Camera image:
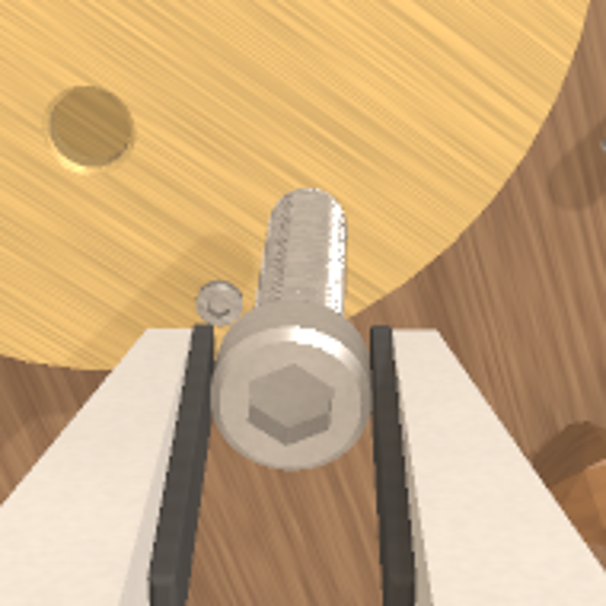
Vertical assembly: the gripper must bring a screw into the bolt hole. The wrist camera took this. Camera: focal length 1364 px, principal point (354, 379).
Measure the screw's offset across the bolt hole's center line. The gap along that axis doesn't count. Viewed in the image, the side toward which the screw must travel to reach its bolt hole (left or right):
Left

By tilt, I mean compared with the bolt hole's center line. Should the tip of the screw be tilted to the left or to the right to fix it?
The tip should be tilted to the left.
